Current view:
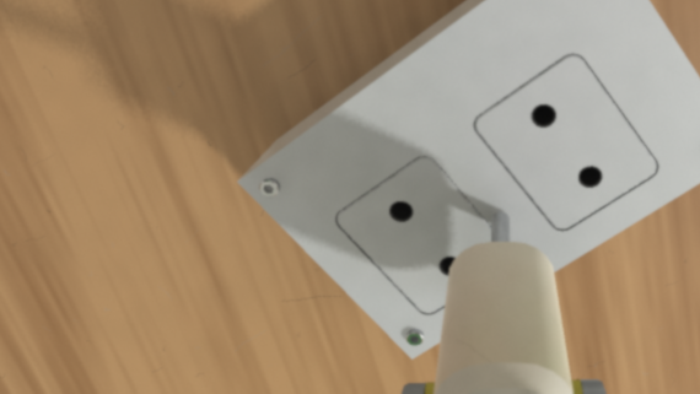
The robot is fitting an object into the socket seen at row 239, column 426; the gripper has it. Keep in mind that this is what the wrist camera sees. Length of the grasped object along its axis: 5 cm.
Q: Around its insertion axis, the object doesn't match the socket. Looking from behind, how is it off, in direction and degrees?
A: Clockwise by 35°
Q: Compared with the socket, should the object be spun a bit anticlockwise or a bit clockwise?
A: anticlockwise
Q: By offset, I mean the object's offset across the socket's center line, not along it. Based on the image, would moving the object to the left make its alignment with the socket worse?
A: No
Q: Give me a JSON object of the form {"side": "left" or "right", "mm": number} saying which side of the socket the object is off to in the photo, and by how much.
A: {"side": "right", "mm": 18.3}
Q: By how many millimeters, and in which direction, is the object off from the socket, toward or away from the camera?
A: 1.9 mm away from the camera
